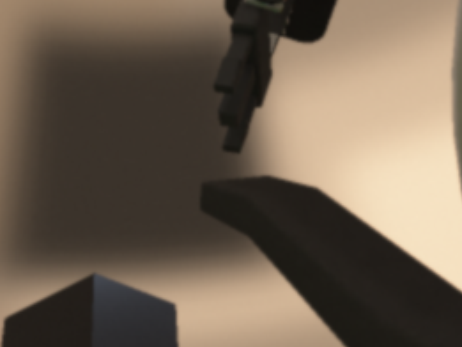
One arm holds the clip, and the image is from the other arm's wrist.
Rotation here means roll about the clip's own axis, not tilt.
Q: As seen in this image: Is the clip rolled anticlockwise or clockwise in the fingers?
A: Anticlockwise
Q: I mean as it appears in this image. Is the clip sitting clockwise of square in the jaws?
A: No
